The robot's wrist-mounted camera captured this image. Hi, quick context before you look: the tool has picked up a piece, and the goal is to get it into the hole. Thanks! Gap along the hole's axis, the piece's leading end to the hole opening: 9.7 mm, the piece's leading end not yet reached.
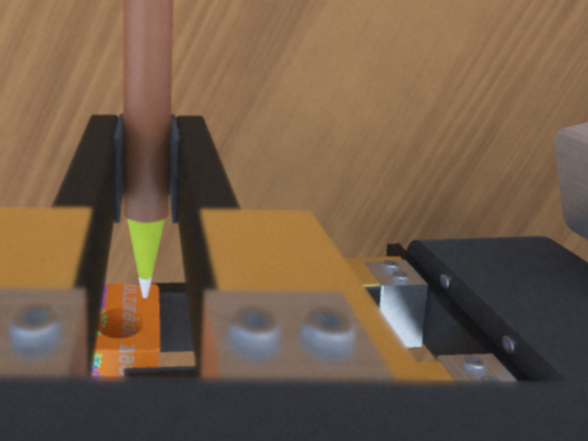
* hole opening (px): (119, 322)
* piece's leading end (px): (145, 296)
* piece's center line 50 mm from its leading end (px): (146, 147)
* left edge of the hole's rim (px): (95, 322)
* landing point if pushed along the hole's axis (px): (144, 323)
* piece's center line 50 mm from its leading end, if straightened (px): (146, 147)
